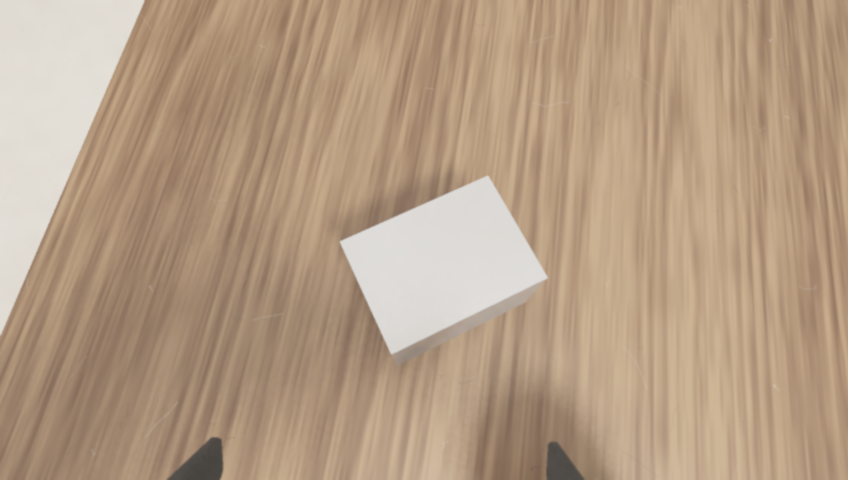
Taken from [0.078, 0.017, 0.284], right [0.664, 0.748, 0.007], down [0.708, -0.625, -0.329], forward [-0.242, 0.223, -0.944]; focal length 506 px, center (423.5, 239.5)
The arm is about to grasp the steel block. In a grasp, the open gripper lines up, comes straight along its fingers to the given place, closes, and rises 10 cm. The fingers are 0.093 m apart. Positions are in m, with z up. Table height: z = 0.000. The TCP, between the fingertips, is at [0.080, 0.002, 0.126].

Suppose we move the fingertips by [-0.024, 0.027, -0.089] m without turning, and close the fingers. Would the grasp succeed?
No.
